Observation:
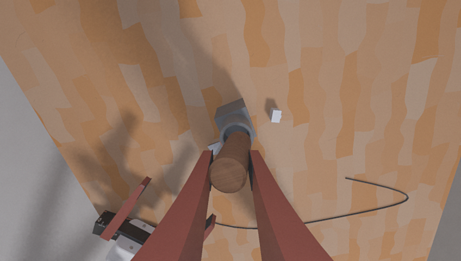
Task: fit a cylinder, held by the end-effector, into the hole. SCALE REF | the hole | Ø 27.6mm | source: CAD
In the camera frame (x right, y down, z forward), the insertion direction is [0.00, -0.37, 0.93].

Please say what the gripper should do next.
Swing the cylinder's back end 8 degrees right and 9 degrees to the far side, pivoting on its tip. Shift the cylinder 2.1 mm left and 2.8 mm to the far side. Then guide it straight in.

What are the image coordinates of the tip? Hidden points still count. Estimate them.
(239, 142)

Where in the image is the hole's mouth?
(236, 138)

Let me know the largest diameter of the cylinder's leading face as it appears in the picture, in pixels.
20

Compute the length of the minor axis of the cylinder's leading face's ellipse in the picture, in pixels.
19

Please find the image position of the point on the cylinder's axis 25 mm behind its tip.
(235, 152)

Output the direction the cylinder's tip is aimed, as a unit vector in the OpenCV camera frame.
[0.16, -0.23, 0.96]

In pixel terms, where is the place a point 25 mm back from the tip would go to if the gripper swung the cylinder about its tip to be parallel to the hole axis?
(240, 156)

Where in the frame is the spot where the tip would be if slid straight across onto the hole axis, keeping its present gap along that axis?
(237, 145)

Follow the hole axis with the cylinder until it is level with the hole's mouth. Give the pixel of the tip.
(238, 135)
